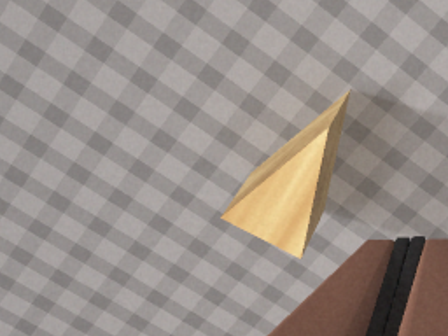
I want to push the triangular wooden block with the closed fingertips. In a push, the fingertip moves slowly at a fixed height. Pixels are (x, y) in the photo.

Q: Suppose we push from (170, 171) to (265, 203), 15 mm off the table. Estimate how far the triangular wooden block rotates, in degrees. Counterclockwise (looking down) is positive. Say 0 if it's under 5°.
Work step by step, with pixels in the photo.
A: In the photo, it goes mostly right.
The center of mass is at (295, 180).
The push's line passes below the center of mass.
Pushing right, below the center of mass, turns it counterclockwise.
Answer: 32
